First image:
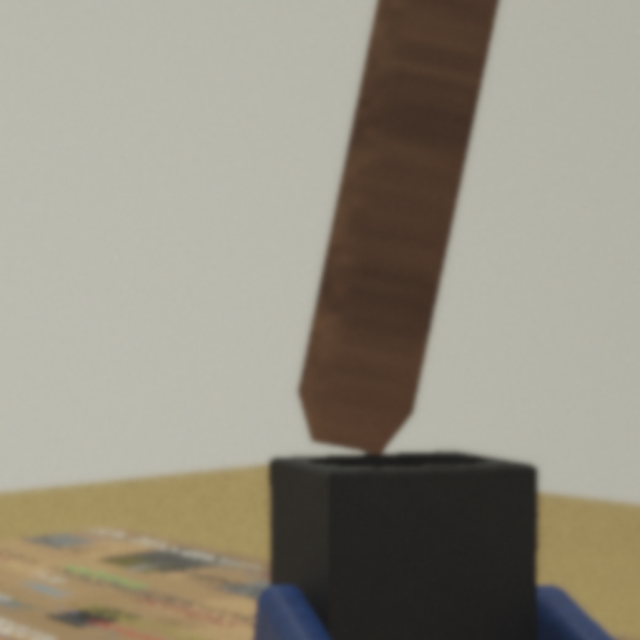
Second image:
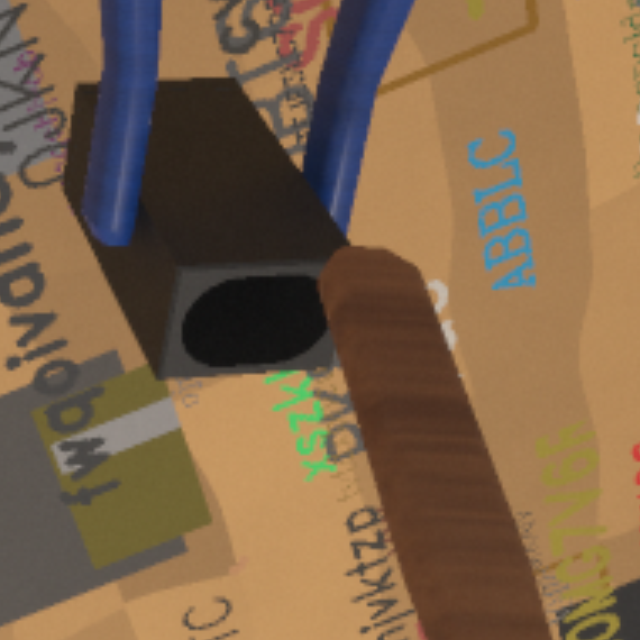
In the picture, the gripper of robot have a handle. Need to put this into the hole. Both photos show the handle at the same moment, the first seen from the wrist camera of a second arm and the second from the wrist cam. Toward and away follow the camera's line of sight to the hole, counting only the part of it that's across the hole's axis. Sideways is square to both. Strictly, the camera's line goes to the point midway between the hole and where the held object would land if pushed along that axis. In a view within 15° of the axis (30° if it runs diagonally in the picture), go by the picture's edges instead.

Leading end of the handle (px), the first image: (345, 448)
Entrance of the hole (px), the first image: (397, 460)
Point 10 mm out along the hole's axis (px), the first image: (397, 351)
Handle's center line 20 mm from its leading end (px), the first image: (393, 216)
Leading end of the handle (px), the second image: (362, 259)
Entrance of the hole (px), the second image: (257, 321)
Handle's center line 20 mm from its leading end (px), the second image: (402, 379)
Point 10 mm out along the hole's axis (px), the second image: (292, 380)
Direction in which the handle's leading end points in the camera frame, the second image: [0.02, -0.63, 0.78]
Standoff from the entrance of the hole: 2.1 mm
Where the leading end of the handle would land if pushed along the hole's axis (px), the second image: (354, 248)
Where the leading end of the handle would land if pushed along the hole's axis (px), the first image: (345, 472)
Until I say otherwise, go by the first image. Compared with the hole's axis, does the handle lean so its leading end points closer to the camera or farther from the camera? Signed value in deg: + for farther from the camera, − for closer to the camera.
-4.7
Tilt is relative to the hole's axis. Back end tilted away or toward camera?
away
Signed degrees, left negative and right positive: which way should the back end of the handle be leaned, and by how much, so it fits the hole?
-11.1°
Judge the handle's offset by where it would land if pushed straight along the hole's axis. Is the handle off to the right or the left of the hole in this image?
The left
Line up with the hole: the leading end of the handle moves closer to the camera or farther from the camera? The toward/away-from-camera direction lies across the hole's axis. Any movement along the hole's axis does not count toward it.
Farther
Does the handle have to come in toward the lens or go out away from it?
out
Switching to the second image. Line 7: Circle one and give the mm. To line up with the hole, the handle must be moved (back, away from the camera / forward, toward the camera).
Back, away from the camera, 1.4 mm
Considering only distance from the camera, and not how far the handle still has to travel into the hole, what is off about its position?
It is too close to the camera
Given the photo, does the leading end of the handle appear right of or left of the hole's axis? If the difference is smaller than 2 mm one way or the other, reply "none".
Right
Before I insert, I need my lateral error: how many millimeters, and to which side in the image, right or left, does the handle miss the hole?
11.8 mm, right
